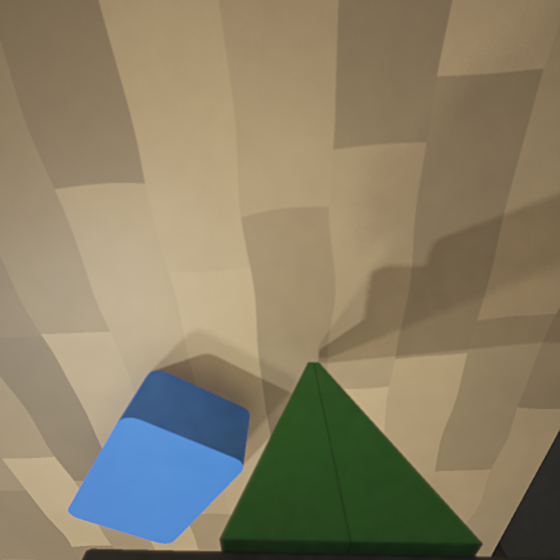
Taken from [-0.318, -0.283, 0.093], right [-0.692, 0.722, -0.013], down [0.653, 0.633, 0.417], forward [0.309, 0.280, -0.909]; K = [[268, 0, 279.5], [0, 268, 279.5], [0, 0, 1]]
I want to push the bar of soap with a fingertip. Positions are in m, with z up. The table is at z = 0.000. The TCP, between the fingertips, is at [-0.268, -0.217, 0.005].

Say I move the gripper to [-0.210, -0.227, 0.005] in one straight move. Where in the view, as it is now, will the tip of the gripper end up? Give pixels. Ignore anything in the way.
[212, 422]

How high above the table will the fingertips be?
0.005 m

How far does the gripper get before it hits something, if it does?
About 0.034 m

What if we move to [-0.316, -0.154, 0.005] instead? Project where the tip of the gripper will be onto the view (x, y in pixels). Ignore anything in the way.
[493, 384]

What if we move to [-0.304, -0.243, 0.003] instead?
[336, 270]

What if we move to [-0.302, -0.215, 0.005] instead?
[381, 323]
